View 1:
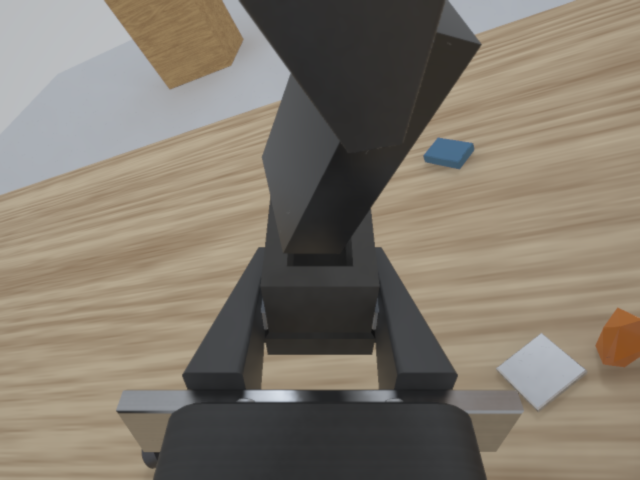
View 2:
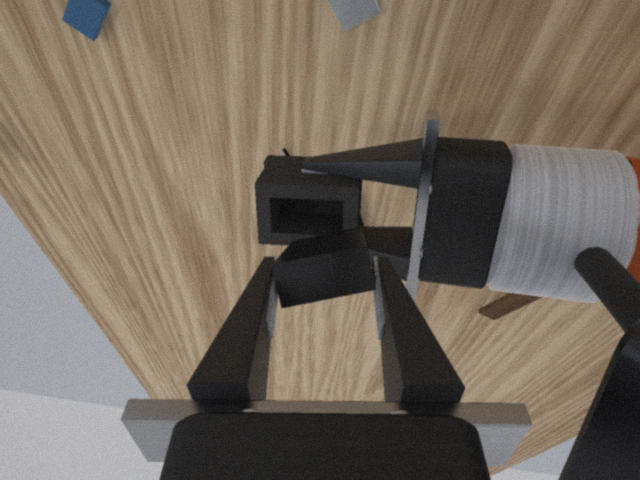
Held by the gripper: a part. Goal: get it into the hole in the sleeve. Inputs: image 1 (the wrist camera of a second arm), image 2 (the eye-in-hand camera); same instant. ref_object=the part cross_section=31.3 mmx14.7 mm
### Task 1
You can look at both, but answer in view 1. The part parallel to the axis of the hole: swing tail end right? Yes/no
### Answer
no

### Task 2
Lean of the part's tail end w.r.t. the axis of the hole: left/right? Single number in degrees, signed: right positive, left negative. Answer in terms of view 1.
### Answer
+20

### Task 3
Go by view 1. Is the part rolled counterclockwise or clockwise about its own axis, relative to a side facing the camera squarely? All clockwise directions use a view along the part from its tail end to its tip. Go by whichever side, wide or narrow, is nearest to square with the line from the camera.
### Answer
counterclockwise

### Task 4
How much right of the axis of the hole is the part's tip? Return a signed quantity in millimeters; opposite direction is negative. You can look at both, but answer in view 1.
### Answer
-6

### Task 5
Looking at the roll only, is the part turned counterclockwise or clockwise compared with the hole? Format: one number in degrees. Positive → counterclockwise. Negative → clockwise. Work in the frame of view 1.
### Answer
+15

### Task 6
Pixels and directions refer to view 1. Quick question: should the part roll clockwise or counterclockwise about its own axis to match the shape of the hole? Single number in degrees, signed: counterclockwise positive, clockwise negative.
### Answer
-15

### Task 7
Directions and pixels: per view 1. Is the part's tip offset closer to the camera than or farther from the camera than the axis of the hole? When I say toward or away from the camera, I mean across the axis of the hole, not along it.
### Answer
closer

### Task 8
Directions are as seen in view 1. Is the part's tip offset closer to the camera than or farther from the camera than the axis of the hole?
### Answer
closer

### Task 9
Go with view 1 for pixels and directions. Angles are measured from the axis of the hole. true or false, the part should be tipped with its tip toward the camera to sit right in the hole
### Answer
true

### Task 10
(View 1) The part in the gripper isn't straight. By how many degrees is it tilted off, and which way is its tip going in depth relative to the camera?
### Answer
2°, tip away from the camera

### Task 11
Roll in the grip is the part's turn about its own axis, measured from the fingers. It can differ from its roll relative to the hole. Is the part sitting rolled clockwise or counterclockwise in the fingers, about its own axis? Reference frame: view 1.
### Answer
counterclockwise

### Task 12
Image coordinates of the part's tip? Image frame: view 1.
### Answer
(298, 203)

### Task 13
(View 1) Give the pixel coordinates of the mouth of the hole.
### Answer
(319, 220)

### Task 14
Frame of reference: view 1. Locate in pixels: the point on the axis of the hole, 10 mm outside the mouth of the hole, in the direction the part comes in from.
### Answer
(319, 197)

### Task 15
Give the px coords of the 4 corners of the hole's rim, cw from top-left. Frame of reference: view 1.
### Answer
(291, 182), (348, 182), (353, 266), (286, 266)

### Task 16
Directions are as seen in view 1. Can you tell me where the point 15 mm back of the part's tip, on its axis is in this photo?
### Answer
(319, 161)

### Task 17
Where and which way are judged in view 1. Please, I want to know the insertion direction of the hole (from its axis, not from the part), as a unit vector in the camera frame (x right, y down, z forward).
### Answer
[0.00, 0.65, 0.76]

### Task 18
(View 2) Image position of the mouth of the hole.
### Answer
(306, 217)

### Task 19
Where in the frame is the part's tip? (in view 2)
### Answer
(330, 249)

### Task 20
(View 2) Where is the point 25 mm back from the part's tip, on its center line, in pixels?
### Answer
(327, 259)

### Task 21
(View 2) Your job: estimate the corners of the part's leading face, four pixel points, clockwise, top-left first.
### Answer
(292, 240), (361, 226), (368, 258), (299, 272)

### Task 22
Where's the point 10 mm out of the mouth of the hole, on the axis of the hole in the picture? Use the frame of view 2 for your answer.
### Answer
(303, 226)

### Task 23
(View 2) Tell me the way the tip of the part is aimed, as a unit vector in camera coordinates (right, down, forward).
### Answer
[0.06, -0.14, 0.99]

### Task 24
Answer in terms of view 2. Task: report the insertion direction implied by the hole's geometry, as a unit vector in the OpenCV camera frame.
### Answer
[0.10, -0.47, 0.88]

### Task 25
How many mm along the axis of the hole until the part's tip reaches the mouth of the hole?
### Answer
21 mm

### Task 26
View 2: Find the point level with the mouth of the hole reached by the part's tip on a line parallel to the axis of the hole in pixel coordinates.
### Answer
(333, 228)

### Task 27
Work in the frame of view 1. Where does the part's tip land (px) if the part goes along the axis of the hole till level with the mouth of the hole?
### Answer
(301, 254)
